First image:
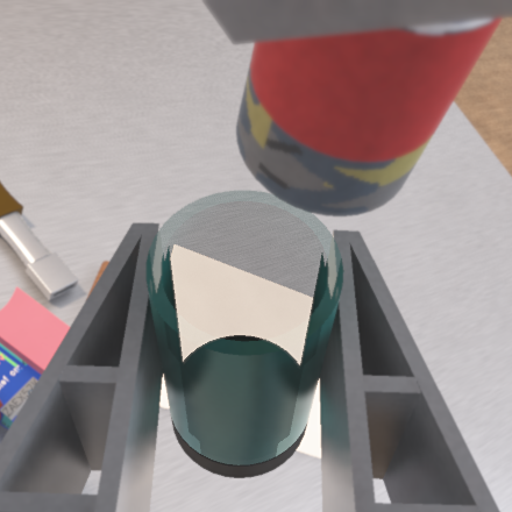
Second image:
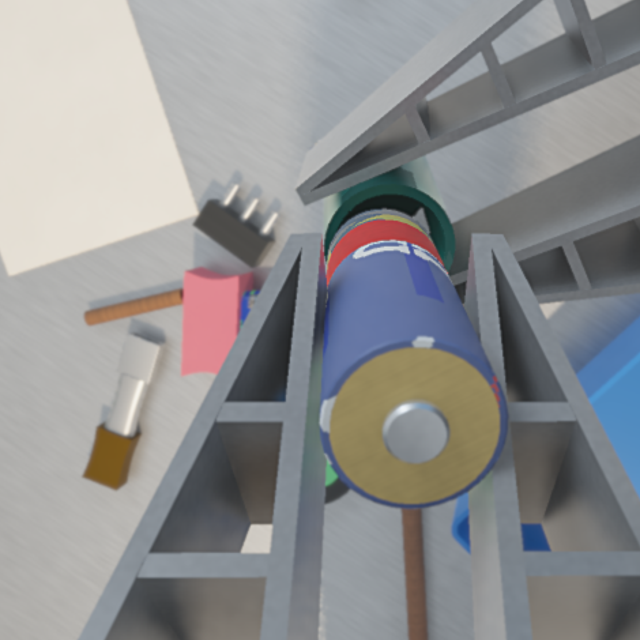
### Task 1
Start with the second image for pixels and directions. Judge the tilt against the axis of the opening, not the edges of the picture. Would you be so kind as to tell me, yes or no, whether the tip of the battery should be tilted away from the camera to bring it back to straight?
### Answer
No

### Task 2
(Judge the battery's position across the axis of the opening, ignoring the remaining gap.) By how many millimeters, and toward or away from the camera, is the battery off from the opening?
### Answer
5.8 mm toward the camera.

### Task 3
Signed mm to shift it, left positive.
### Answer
-1.5 mm

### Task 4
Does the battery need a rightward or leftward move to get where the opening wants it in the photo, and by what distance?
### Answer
Rightward, 1.5 mm
